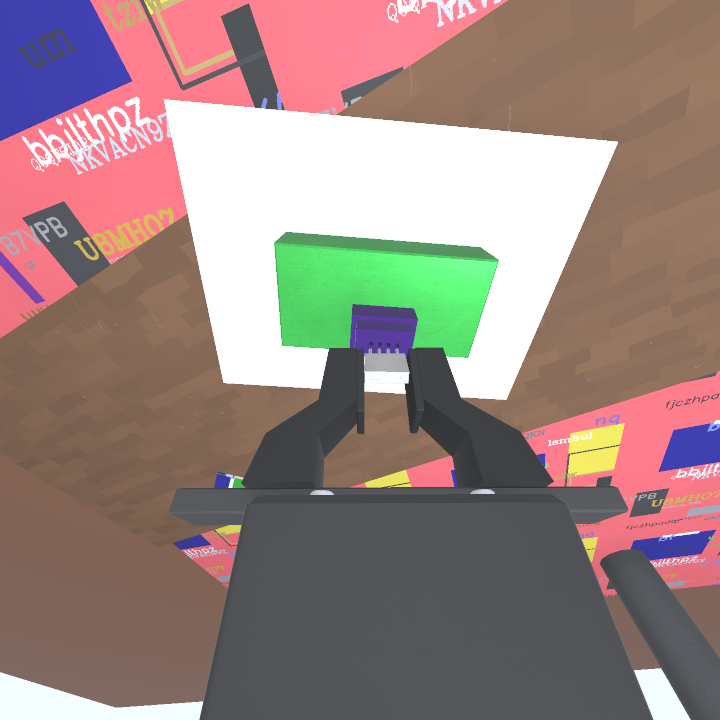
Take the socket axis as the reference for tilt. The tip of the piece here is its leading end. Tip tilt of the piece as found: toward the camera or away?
As found, the tip is tilted 5° away from the camera.

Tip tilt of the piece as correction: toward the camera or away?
As correction, the tip should be tilted 5° toward the camera.

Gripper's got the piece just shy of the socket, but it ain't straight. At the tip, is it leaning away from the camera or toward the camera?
Away

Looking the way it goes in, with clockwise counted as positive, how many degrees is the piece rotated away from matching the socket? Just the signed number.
-5

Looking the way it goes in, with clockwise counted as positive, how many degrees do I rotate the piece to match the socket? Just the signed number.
+5

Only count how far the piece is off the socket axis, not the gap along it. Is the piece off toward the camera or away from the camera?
away from the camera

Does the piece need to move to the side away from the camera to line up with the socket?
No
